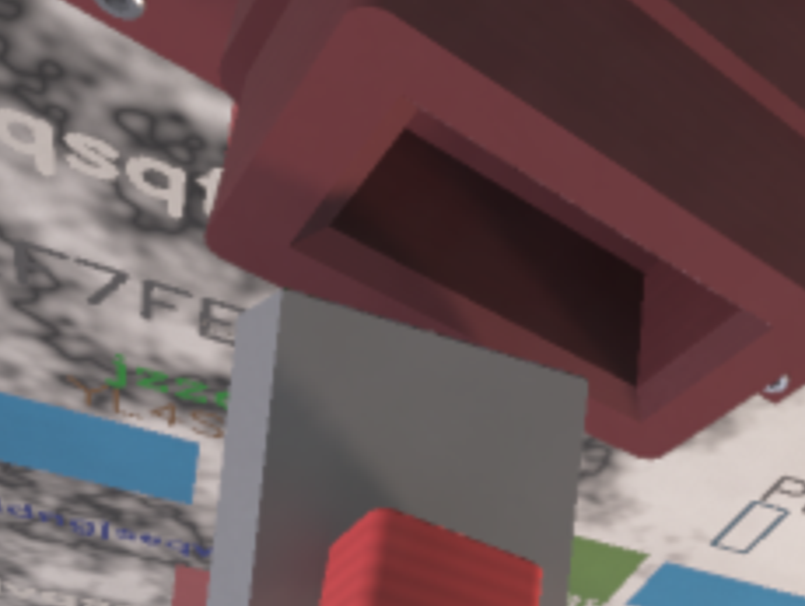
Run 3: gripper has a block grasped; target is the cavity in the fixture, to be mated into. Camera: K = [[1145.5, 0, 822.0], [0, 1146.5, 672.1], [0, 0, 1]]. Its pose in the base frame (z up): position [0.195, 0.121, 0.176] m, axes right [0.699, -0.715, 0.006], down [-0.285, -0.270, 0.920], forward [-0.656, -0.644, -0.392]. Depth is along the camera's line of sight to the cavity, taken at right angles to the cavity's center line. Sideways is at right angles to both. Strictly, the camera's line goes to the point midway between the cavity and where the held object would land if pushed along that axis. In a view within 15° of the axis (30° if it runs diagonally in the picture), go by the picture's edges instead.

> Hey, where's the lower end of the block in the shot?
[422, 346]

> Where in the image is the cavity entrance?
[542, 288]

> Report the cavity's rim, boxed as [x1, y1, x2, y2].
[324, 128, 741, 405]

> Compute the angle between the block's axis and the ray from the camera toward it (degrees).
76

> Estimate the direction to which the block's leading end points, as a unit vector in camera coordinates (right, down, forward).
[0.09, -1.00, 0.02]

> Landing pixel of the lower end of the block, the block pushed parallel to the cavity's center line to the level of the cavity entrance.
[432, 282]

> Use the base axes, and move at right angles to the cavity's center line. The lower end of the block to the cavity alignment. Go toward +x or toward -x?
+x

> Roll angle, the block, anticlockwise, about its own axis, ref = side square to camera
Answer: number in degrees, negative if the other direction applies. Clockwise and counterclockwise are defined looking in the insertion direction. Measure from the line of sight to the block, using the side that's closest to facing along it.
-22

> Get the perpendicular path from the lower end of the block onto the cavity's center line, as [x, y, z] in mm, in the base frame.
[5.6, -6.8, 0.0]

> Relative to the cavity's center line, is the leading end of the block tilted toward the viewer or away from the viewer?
toward

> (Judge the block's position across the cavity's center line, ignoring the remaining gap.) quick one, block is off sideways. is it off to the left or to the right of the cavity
to the left

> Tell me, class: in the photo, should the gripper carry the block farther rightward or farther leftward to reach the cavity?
It should carry it farther rightward.

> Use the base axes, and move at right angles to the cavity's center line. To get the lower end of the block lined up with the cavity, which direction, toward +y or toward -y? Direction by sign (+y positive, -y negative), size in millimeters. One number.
-6.8

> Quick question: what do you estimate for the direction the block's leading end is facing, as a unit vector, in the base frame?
[0.33, 0.19, -0.92]

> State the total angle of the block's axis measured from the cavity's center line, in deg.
22
